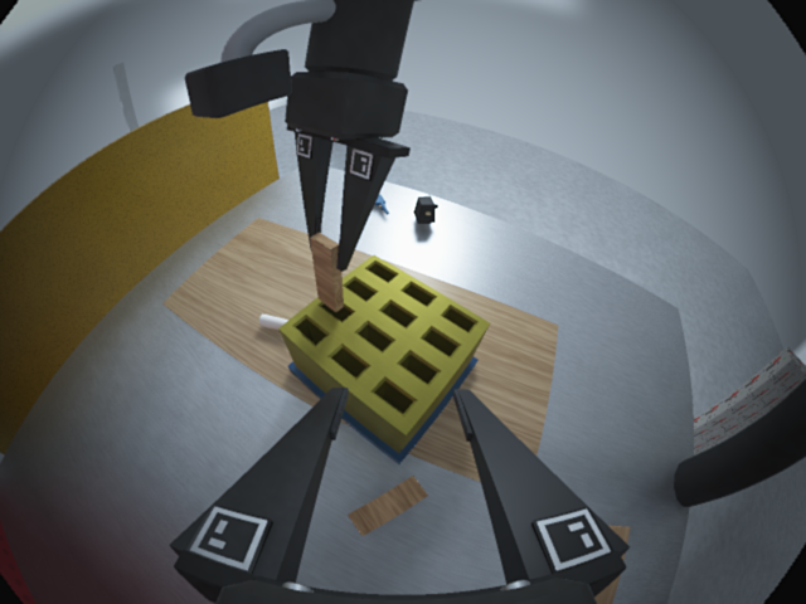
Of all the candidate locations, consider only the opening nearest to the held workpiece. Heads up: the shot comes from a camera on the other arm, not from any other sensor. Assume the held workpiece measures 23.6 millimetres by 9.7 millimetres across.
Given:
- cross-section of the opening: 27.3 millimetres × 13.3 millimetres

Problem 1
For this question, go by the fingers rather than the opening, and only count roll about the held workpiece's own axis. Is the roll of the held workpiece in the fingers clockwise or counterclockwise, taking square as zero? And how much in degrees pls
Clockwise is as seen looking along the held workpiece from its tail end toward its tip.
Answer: 0°
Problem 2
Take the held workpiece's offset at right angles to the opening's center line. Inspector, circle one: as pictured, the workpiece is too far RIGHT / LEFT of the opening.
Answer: Left
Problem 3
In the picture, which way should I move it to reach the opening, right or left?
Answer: right
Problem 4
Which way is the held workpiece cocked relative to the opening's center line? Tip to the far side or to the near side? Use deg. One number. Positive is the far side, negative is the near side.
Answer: -2
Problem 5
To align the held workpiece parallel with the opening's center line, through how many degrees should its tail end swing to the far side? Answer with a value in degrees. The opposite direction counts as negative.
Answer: -2
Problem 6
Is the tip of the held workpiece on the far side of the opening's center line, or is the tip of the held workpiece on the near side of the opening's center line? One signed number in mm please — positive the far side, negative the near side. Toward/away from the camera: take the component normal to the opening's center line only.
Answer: 5.8
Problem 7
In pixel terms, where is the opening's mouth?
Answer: (336, 308)
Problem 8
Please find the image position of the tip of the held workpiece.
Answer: (330, 302)
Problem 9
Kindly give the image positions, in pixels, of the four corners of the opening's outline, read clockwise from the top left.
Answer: (320, 304), (331, 296), (352, 311), (341, 320)
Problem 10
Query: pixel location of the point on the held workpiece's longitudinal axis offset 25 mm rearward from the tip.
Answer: (328, 282)
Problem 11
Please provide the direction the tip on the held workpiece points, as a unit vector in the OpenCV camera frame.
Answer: [-0.08, 0.68, 0.73]
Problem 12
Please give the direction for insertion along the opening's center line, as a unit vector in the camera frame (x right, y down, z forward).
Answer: [-0.05, 0.65, 0.76]
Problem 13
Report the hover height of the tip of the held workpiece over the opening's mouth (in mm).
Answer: 1.6
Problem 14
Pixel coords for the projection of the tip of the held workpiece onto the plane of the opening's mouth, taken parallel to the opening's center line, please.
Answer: (331, 303)
